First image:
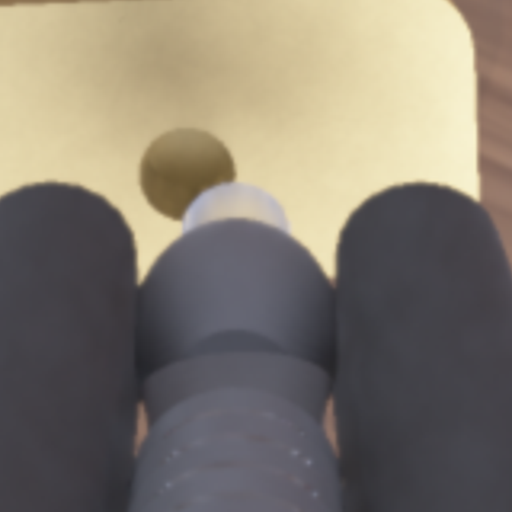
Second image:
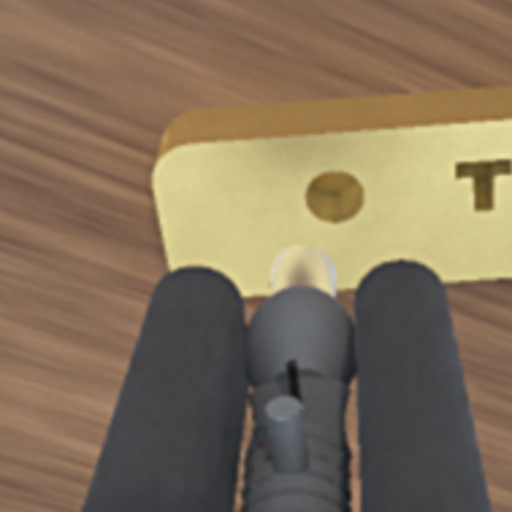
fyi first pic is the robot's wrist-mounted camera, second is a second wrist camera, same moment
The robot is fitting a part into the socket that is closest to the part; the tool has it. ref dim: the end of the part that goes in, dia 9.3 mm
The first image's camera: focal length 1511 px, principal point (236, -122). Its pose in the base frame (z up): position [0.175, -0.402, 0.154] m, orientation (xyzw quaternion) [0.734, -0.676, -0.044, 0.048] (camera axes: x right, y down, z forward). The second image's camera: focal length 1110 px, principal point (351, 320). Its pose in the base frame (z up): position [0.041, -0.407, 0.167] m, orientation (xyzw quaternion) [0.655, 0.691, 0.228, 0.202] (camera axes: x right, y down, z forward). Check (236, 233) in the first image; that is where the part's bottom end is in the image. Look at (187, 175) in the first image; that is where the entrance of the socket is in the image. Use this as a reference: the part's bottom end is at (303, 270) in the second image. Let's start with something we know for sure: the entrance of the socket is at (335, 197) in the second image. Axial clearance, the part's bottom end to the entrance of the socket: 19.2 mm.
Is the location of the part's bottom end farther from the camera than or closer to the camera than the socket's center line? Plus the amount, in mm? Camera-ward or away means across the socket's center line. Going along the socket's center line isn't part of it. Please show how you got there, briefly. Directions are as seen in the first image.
The first image: tip at (236, 233), socket at (187, 175)
The second image: tip at (303, 270), socket at (335, 197)
Let g be the gap along the axis, d the offset away from the first image's camera, and s the offset to the right in the first image
s ≈ 4.7 mm
In the first image it looks 4.5 mm out along the axis: 0.32 g + 0.95 d - 0.05 s = 4.5
In the second image it looks 10.5 mm out along the axis: 0.49 g - 0.87 d - 0.03 s = 10.5
Solving: g = 19.1 mm, d = -1.5 mm
So: 1.5 mm closer
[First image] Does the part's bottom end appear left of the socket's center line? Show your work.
Tip at (236, 233), socket at (187, 175)
Gap along the axis ≈ 19.2 mm
Pushed straight in, it lands at (236, 162)
Its miss has a component of 48.0 px right
Scale that way ≈ 10.29 px/mm
Offset = 48.0 / 10.29 = 4.7 mm
So: No
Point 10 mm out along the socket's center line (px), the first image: (183, 210)
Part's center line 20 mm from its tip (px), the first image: (236, 335)
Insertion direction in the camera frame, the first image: [0.00, -0.13, 0.99]
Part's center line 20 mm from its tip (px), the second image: (301, 353)
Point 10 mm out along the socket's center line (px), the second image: (335, 229)
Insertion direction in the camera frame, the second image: [-0.02, -0.58, 0.81]
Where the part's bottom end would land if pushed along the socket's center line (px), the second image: (305, 205)
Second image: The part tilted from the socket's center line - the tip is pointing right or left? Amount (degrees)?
0 deg
